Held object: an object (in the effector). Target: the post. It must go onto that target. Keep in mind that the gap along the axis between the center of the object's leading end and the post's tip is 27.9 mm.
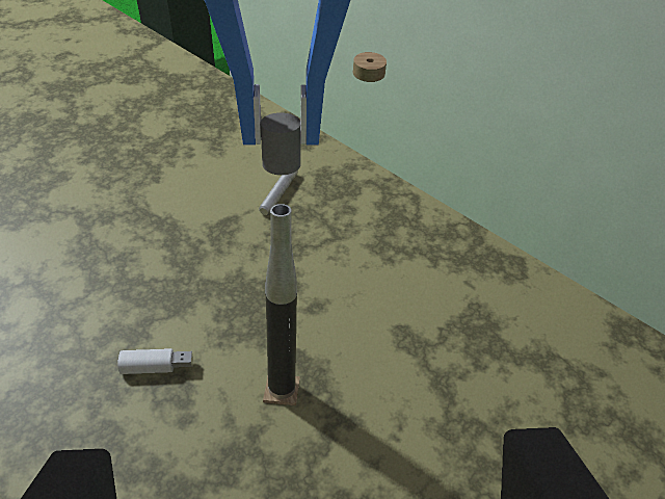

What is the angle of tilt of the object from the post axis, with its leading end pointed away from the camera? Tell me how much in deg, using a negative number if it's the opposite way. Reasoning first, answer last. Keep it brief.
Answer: If it were straight, the object would be seen about 57° from end-on
It's seen about 57° from end-on
Its tail end leans 57 - 57 = 0°
Final answer: 0

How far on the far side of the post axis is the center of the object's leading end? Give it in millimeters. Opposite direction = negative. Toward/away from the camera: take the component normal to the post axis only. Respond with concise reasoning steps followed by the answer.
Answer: Leading end at (281, 164), post at (280, 210)
Gap along the axis ≈ 27.9 mm
Pushed straight on, it lands at (281, 215)
Its miss has a component of 5.1 px nearer to the camera
Scale that way ≈ 1.27 px/mm
Offset = 5.1 / 1.27 = 4.0 mm
Final answer: -4.0
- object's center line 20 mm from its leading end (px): (280, 124)
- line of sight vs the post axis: 53°
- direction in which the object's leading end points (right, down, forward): [-0.03, 0.76, 0.65]
